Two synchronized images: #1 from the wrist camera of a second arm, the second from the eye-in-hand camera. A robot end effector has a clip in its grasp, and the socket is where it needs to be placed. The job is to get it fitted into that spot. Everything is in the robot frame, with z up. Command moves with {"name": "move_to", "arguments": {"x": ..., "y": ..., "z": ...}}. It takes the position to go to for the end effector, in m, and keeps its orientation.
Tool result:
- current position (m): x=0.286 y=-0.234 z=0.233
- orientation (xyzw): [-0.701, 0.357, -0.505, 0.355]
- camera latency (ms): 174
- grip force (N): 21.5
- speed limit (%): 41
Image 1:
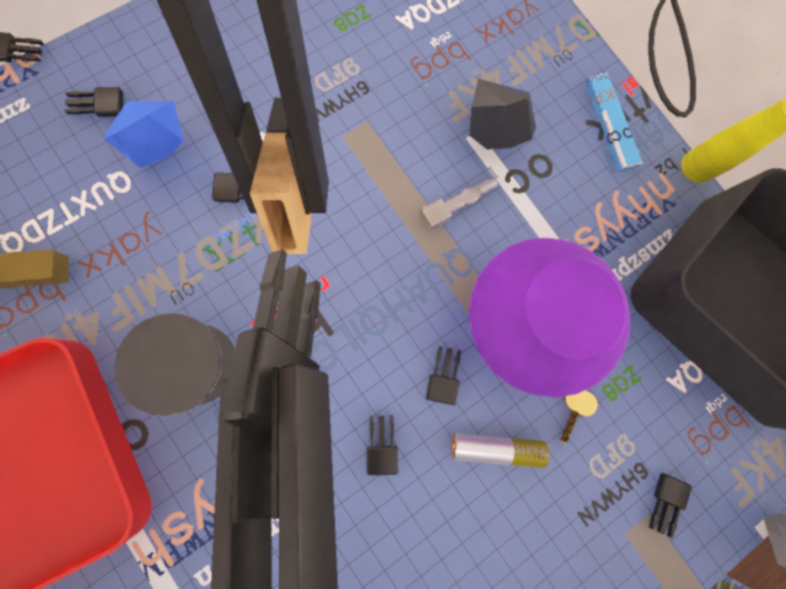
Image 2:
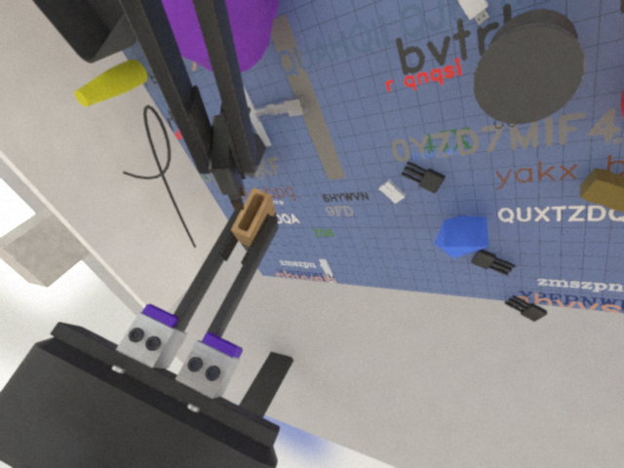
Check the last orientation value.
[-0.701, 0.357, -0.505, 0.355]
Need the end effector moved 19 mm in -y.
{"name": "move_to", "arguments": {"x": 0.286, "y": -0.253, "z": 0.233}}
